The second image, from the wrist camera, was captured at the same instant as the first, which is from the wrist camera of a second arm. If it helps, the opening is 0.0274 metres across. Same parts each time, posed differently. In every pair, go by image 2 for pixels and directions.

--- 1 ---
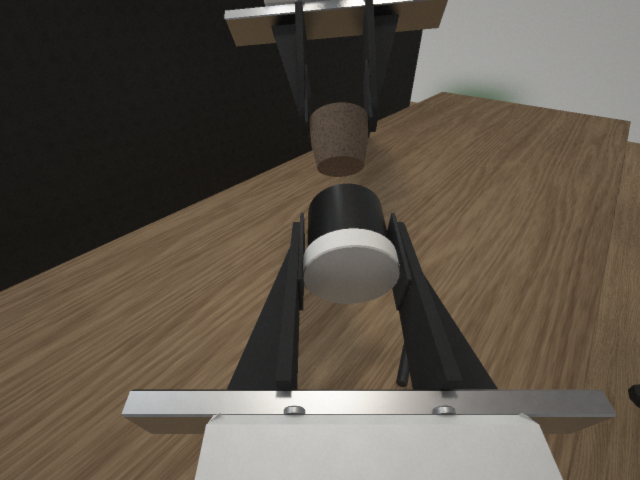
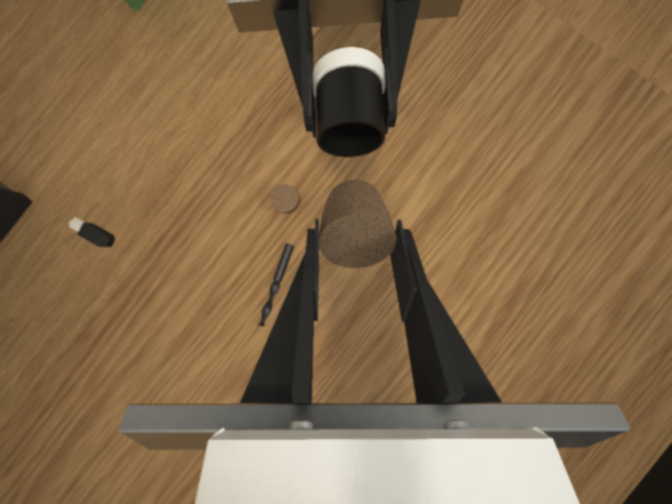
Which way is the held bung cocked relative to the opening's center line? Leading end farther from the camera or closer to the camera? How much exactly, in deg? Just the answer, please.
30.5 deg farther
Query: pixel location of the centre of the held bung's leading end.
(353, 201)
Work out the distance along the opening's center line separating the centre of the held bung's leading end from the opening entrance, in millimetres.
29.4

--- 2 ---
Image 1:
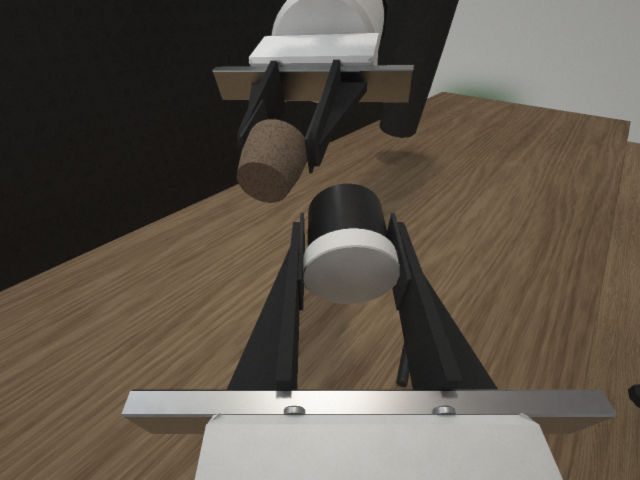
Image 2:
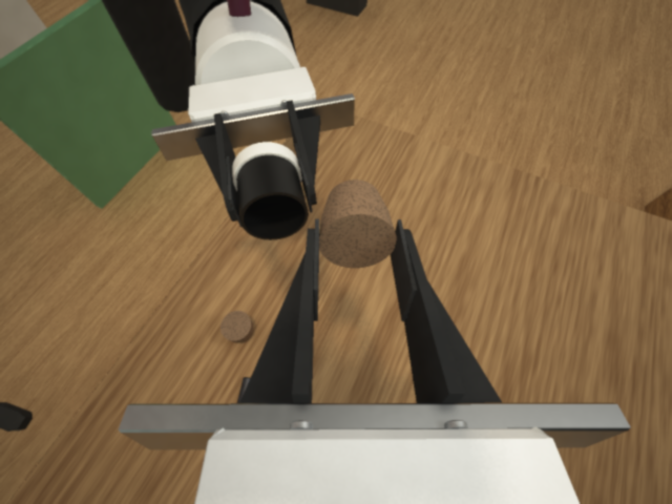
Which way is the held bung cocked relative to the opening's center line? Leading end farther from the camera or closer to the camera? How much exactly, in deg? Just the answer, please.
7.3 deg farther
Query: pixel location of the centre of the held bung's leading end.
(353, 201)
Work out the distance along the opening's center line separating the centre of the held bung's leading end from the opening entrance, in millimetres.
8.4

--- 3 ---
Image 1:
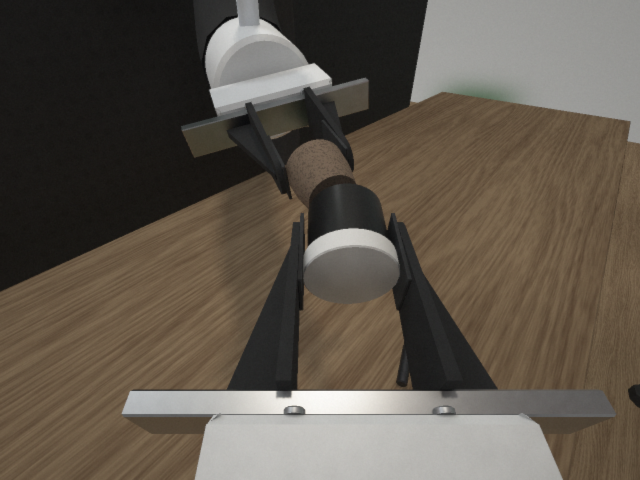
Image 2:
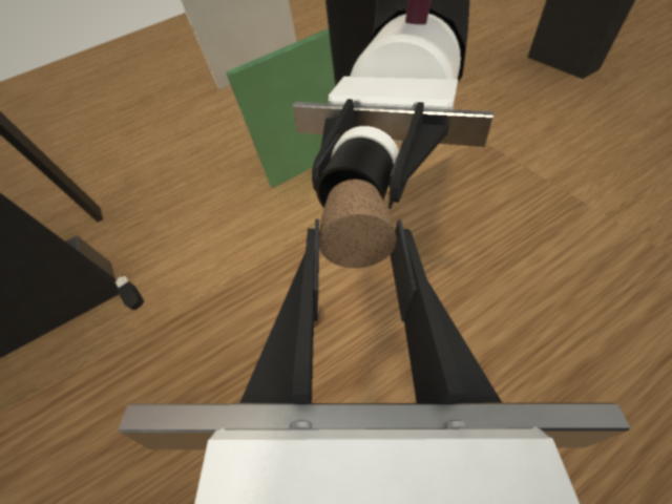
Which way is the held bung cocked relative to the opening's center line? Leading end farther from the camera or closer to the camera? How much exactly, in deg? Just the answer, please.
6.1 deg farther
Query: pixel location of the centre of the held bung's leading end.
(353, 201)
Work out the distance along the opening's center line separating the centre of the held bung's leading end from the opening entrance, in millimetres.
6.4

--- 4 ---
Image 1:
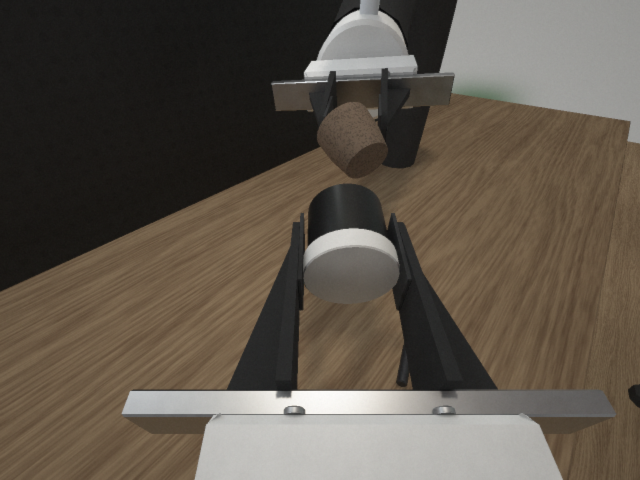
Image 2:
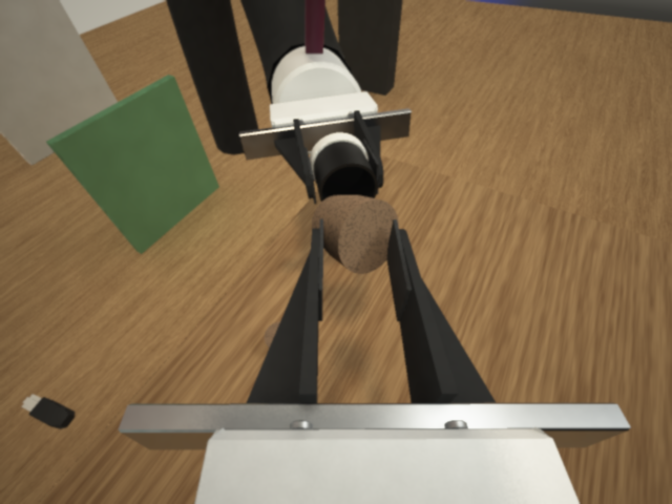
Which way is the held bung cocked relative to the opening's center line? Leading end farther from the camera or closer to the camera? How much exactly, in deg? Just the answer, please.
10.0 deg farther
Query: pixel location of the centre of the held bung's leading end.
(334, 221)
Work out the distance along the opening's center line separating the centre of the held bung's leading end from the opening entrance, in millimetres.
29.8
